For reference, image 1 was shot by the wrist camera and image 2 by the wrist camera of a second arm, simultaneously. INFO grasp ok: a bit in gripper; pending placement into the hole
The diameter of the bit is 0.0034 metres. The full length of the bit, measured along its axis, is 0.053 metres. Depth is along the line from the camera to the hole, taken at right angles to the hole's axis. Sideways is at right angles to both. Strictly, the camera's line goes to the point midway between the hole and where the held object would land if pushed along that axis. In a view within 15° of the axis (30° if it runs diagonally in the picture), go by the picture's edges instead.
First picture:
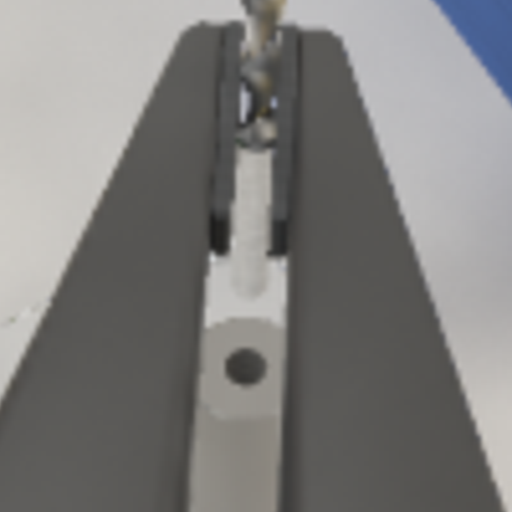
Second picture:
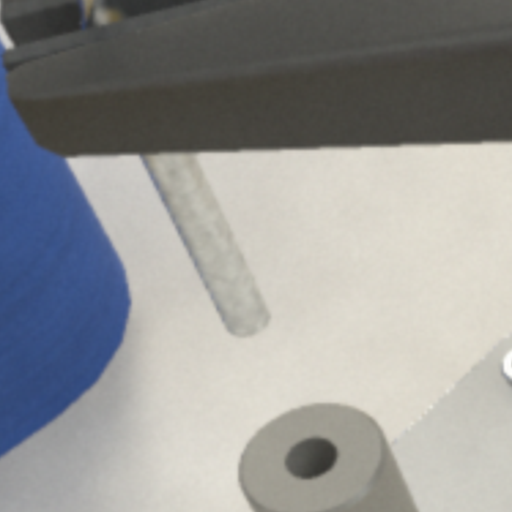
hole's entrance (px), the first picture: (245, 367)
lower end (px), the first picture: (249, 284)
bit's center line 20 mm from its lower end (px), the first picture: (255, 159)
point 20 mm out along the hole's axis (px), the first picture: (250, 262)
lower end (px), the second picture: (249, 322)
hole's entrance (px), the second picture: (311, 458)
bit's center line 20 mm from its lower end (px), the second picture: (154, 128)
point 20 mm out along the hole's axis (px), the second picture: (229, 292)
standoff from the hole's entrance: 17 mm
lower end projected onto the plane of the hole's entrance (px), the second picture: (315, 457)
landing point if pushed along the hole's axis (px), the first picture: (245, 370)
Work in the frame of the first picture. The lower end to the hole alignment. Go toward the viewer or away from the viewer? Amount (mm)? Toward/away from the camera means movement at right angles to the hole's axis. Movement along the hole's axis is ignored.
0 mm
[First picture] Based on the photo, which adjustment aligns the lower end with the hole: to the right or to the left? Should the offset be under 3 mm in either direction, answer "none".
none
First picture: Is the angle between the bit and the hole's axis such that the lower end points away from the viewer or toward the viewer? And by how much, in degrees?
0 degrees
